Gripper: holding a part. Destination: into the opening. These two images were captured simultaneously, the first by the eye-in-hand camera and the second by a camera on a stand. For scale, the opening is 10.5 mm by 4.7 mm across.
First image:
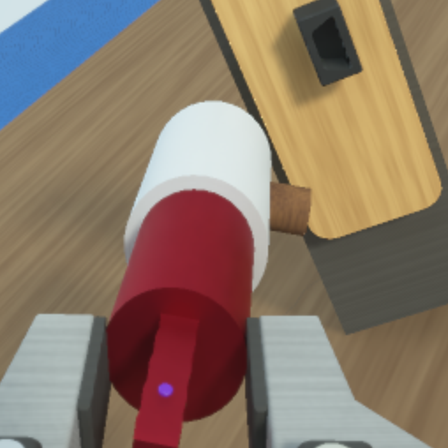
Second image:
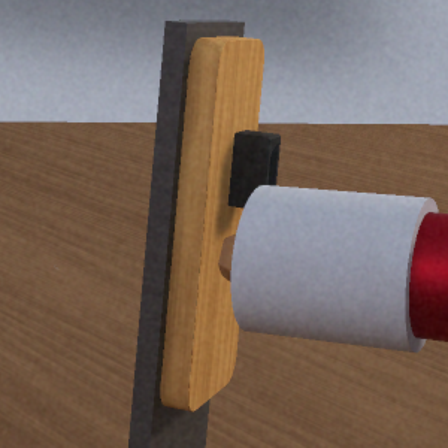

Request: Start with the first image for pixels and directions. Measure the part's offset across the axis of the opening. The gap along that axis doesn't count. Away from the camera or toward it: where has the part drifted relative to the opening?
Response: Away from it
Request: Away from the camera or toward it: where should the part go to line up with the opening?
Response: Toward it
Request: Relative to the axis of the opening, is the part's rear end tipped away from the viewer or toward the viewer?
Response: toward
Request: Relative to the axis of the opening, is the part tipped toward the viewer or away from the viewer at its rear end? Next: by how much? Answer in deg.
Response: 3° toward
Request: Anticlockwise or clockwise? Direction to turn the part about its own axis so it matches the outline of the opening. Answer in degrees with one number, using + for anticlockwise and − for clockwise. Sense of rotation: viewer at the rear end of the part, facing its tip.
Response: +31
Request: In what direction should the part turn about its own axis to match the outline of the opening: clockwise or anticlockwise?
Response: anticlockwise
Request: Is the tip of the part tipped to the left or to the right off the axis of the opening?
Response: right
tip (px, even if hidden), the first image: [214, 149]
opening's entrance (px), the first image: [330, 47]
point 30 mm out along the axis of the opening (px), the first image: [363, 120]
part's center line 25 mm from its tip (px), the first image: [201, 218]
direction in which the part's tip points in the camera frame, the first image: [0.13, -0.37, 0.92]
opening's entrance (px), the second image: [272, 172]
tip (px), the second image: [223, 254]
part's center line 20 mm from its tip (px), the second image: [339, 266]
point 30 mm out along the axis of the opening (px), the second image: [435, 195]
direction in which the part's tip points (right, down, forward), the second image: [-0.91, -0.04, 0.42]
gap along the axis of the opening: 0 mm
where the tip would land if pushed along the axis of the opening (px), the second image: [221, 254]
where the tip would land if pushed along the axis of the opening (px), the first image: [214, 149]
